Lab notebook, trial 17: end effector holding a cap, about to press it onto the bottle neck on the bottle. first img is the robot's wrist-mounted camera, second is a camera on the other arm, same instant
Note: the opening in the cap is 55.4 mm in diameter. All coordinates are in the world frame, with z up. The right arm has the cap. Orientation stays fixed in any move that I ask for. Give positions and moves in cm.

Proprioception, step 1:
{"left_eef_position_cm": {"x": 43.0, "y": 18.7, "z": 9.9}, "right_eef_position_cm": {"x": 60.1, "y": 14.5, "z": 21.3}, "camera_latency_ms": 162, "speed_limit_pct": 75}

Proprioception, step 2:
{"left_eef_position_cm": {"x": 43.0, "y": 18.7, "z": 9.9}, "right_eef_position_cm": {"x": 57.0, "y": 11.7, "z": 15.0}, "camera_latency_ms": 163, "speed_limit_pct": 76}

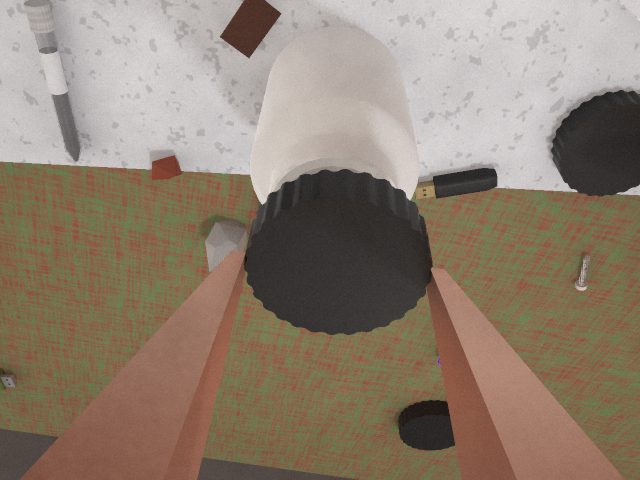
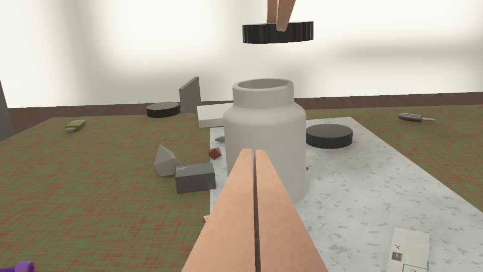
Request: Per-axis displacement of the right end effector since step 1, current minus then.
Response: {"x": -3.1, "y": -2.8, "z": -6.3}

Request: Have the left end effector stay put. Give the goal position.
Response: {"x": 43.0, "y": 18.7, "z": 9.9}
